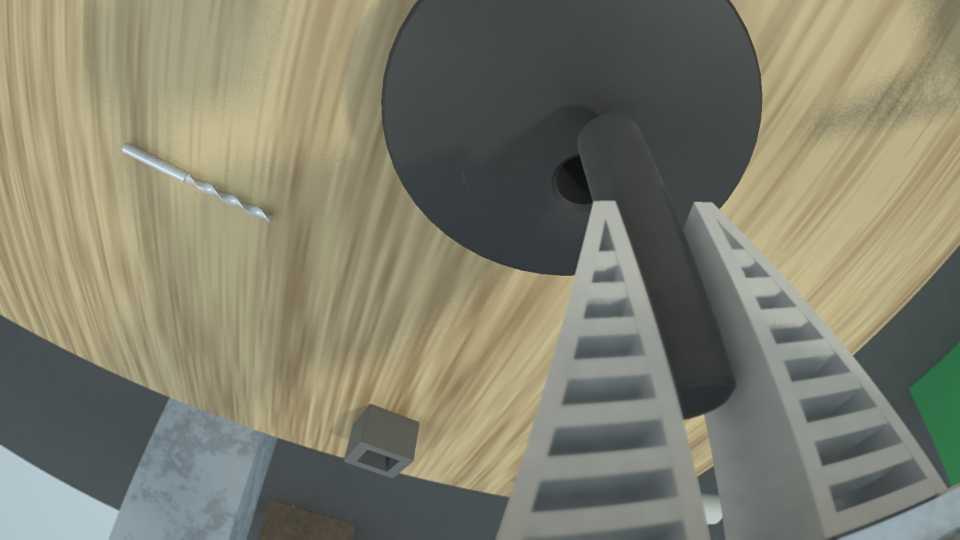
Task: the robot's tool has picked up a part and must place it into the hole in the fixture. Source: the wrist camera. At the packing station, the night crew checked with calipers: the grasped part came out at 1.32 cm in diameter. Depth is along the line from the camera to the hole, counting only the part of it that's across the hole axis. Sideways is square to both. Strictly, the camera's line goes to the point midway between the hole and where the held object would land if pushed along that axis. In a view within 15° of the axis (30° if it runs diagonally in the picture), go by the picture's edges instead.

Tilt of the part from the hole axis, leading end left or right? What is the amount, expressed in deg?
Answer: left, 1°

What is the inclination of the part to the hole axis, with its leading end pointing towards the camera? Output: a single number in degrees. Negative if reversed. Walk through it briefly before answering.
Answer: Leading end at (608, 138)
50 mm back along its center line: (678, 357)
If it were straight, that would be at (667, 319)
The difference has a component of 45.4 px away from the camera
At about 4.81 px/mm, that's 45.4 / 4.81 = 9.4 mm
Its rear end leans asin(9.4 / 50) = 11° that way, so its leading end points towards the camera
Final answer: 11

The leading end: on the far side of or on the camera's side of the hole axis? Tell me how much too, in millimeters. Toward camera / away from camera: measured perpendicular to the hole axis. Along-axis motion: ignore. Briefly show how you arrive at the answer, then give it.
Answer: Leading end at (608, 138), hole at (585, 183)
Gap along the axis ≈ 8.4 mm
Pushed straight in, it lands at (602, 121)
Its miss has a component of 55.0 px towards the camera
Scale that way ≈ 3.9 px/mm
Offset = 55.0 / 3.9 = 14.1 mm
Final answer: camera's side, 14.1 mm
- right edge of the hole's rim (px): (613, 175)
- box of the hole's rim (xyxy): [556, 157, 613, 207]
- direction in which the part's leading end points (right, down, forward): [-0.03, -0.77, 0.63]
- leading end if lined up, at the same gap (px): (589, 202)
